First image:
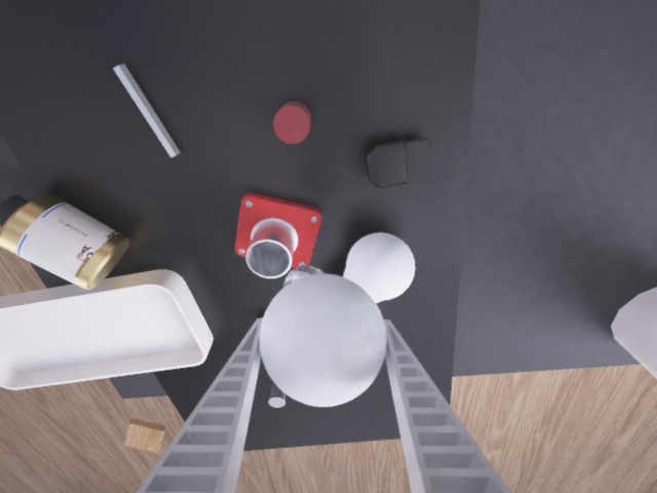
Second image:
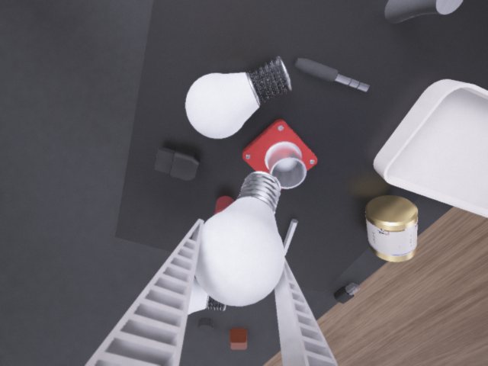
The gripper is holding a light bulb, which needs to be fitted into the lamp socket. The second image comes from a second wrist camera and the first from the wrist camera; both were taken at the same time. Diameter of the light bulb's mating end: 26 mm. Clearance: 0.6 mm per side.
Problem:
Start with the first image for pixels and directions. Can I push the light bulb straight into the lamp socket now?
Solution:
Not yet. Swing the light bulb's back end 6 deg left and 19 deg to the far side, pivoting on its leading end. Move the light bulb 25 mm left and 9 mm to the far side. Then push it straight in.
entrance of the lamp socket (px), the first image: [268, 259]
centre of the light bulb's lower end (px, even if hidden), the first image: [306, 286]
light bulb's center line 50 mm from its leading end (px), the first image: [320, 329]
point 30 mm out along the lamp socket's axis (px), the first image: [260, 288]
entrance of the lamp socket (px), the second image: [288, 173]
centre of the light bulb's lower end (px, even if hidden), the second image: [263, 184]
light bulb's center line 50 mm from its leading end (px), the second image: [241, 245]
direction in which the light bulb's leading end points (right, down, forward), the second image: [0.31, -0.64, 0.70]
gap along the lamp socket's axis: 33 mm
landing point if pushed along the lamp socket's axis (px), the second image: [259, 162]
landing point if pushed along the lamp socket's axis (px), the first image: [308, 255]
